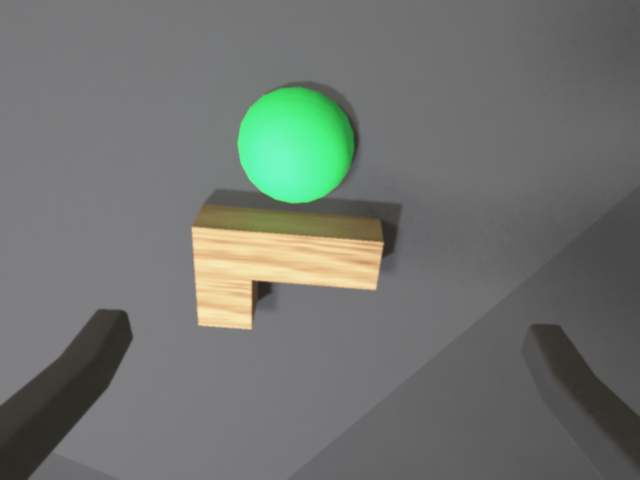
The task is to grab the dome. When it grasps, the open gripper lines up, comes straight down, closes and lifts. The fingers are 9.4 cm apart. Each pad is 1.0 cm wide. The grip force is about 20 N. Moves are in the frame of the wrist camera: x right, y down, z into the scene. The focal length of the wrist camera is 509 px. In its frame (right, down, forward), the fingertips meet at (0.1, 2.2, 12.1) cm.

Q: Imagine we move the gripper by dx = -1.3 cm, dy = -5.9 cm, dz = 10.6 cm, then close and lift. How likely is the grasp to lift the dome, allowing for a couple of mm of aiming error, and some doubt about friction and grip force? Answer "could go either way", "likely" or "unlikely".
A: could go either way

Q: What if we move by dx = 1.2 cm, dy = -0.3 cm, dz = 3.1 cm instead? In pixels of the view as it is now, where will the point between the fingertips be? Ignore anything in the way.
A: (366, 305)

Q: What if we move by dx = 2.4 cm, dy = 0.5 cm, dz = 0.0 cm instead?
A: (424, 354)

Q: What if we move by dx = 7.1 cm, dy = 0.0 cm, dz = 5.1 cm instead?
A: (532, 305)

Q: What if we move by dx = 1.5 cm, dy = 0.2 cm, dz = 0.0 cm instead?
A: (388, 343)

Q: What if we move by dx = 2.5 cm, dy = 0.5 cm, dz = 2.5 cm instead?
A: (411, 335)

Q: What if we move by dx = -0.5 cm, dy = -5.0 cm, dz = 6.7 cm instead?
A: (311, 165)

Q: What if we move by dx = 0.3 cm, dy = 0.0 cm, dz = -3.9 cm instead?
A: (349, 376)
